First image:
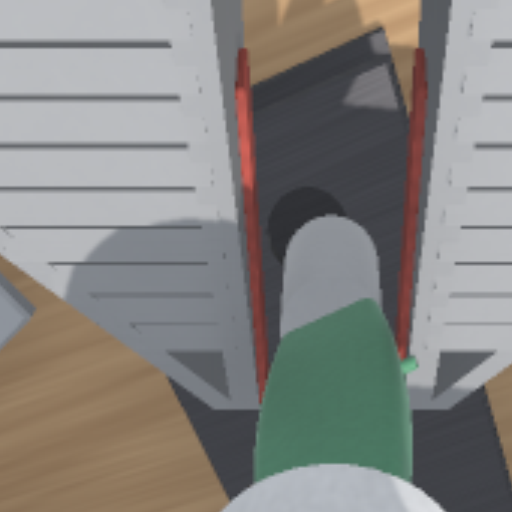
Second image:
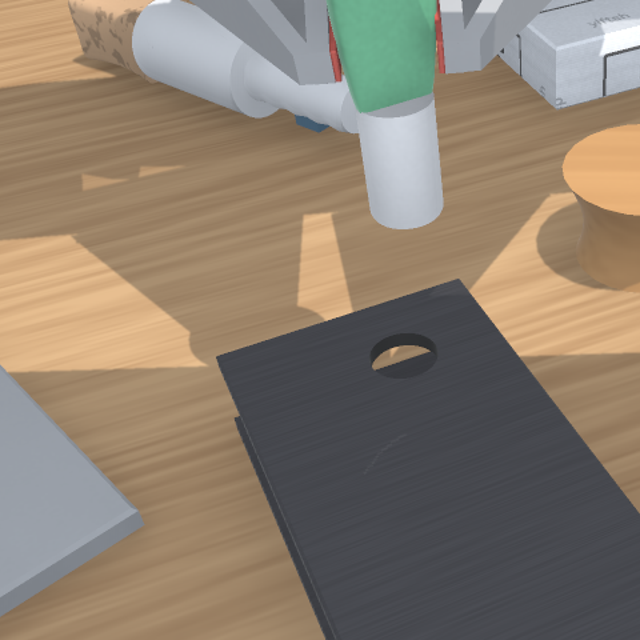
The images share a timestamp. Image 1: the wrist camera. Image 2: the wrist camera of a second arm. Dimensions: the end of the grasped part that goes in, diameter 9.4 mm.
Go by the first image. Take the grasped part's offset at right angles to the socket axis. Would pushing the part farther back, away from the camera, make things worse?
No

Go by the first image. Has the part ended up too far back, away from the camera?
No

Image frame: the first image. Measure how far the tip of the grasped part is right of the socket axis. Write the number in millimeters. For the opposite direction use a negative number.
2.6

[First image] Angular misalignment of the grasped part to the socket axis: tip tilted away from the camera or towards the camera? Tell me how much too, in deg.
0°
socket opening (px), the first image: [308, 232]
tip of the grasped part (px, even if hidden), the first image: [331, 264]
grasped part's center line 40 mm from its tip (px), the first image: [332, 471]
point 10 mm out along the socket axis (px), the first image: [307, 265]
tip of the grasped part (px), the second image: [407, 209]
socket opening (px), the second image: [403, 355]
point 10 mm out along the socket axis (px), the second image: [396, 298]
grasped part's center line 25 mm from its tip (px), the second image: [384, 19]
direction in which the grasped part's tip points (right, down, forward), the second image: [0.05, 0.73, 0.68]
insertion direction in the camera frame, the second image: [0.05, 0.73, 0.68]
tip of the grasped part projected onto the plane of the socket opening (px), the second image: [421, 334]
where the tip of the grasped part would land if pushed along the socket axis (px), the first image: [331, 194]

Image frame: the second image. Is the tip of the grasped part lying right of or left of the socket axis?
right
